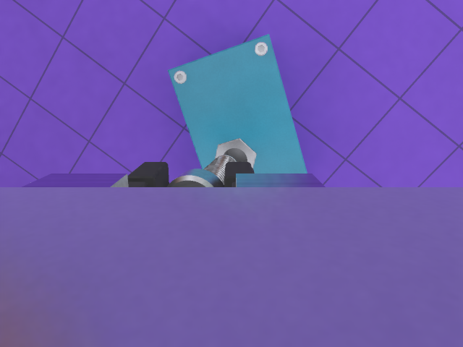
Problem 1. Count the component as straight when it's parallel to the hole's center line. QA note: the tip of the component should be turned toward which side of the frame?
Left

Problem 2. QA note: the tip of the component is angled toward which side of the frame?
Right

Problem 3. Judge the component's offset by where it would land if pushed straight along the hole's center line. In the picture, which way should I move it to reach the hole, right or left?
right

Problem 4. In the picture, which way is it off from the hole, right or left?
left

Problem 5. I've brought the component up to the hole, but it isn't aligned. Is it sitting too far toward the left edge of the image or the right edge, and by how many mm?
The left edge, 2 mm

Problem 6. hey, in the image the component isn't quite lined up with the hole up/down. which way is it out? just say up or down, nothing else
up
